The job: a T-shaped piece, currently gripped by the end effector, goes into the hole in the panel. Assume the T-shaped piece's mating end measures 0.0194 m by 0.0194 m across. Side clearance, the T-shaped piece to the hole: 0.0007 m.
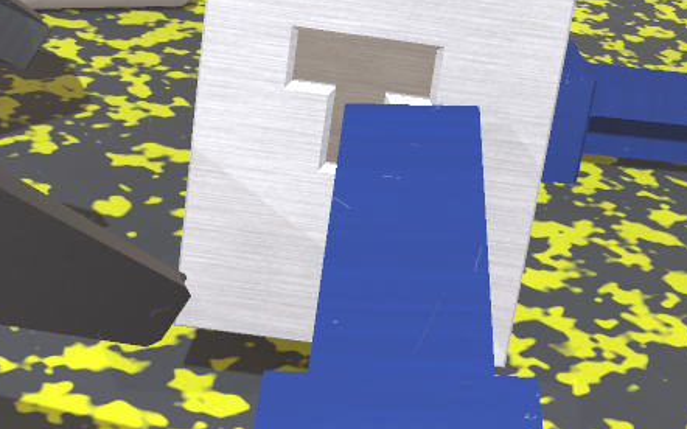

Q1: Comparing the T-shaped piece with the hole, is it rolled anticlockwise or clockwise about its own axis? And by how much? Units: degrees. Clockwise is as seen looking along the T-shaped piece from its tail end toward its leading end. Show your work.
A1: Across its leading end, its midline runs from (345, 162) to (477, 165)
Matched to the hole, that would run from (345, 155) to (476, 173)
So it's rolled about 7° anticlockwise
So: Anticlockwise, 7°
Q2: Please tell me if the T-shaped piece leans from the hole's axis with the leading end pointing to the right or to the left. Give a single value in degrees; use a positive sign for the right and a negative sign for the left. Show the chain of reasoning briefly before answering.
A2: Leading end at (411, 164)
50 mm back along its center line: (403, 367)
If it were straight, that would be at (408, 341)
The difference has a component of 3.0 px to the left
At about 8.71 px/mm, that's 3.0 / 8.71 = 0.3 mm
Its tail end leans asin(0.3 / 50) = 0° that way
So: 0
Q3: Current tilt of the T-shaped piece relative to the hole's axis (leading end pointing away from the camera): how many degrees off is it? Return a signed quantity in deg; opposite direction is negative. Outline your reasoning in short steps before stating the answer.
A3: Leading end at (411, 164)
50 mm back along its center line: (403, 367)
If it were straight, that would be at (408, 341)
The difference has a component of 27.4 px further from the camera
At about 7.59 px/mm, that's 27.4 / 7.59 = 3.6 mm
Its tail end leans asin(3.6 / 50) = 4° that way, so its leading end points nearer to the camera
So: -4
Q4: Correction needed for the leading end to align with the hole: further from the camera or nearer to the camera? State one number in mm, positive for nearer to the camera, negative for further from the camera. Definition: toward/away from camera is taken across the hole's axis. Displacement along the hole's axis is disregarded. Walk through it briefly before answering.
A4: Leading end at (411, 164), hole at (358, 107)
Gap along the axis ≈ 8.1 mm
Pushed straight in, it lands at (411, 142)
Its miss has a component of 32.0 px further from the camera
Scale that way ≈ 6.12 px/mm
Offset = 32.0 / 6.12 = 5.2 mm
So: +5.2
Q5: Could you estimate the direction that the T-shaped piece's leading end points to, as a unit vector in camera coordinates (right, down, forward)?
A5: [0.01, -0.41, 0.91]
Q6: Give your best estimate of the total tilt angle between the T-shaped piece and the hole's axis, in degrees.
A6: 4°
